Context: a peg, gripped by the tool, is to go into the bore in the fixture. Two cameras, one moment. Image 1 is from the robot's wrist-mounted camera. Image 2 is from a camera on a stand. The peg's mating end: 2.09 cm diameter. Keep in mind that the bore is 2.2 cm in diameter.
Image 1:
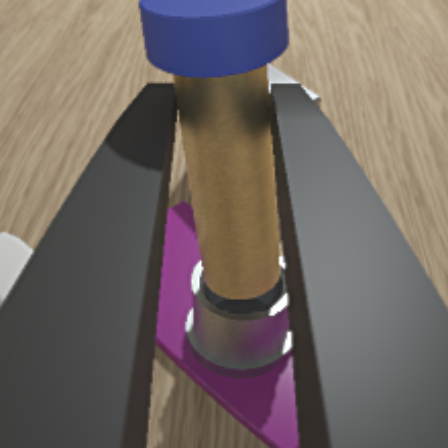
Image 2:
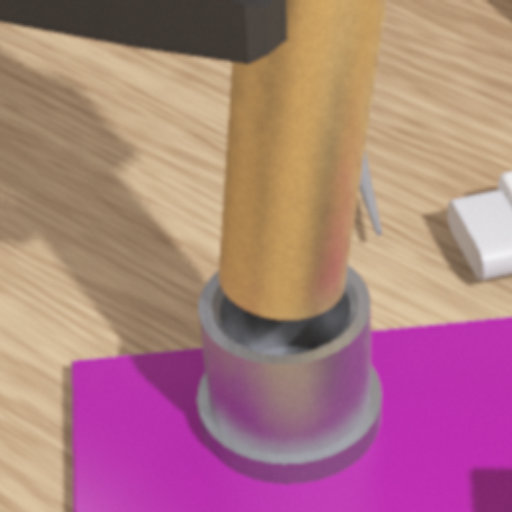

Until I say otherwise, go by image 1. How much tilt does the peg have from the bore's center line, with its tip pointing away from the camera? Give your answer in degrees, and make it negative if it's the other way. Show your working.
If it were straight, the peg would be seen about 41° from end-on
It's seen about 45° from end-on
Its top leans 45 - 41 = 4° further from the camera, so its tip points nearer to the camera
Answer: -4

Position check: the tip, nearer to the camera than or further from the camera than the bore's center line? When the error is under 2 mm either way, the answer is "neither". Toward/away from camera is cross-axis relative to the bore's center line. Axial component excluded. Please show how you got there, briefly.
Image 1: tip at (242, 272), bore at (243, 280)
Image 2: tip at (281, 277), bore at (284, 303)
Let g be the gap along the axis, d the offset away from image 1's camera, and s the offset to the right in image 1
s ≈ -0.6 mm
In image 1 it looks 2.4 mm out along the axis: 0.65 g + 0.76 d = 2.4
In image 2 it looks 4.2 mm out along the axis: 0.74 g - 0.45 d - 0.5 s = 4.2
Solving: g = 4.7 mm, d = -0.9 mm
Answer: neither
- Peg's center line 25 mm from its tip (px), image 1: (234, 202)
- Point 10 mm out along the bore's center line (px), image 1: (245, 257)
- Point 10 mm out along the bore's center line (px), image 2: (282, 257)
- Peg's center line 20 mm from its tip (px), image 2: (292, 176)
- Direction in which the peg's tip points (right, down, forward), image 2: [-0.11, 0.68, 0.72]
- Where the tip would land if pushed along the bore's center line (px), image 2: (283, 299)
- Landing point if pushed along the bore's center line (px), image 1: (241, 282)
